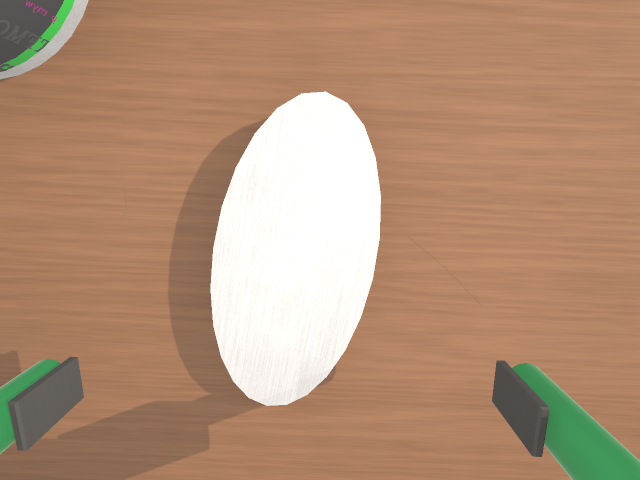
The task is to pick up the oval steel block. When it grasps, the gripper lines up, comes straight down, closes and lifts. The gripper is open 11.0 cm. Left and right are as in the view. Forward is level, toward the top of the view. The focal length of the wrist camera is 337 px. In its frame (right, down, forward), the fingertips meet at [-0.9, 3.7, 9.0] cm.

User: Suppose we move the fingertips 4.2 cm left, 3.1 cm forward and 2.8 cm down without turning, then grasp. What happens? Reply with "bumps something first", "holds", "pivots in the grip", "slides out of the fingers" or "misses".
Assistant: bumps something first

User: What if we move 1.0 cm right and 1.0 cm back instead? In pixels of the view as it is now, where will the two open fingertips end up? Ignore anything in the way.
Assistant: [124, 410] and [528, 414]

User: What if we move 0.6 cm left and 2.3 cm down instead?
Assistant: [111, 336] and [441, 338]

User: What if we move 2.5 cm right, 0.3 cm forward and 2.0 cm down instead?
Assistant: [201, 330] and [542, 332]
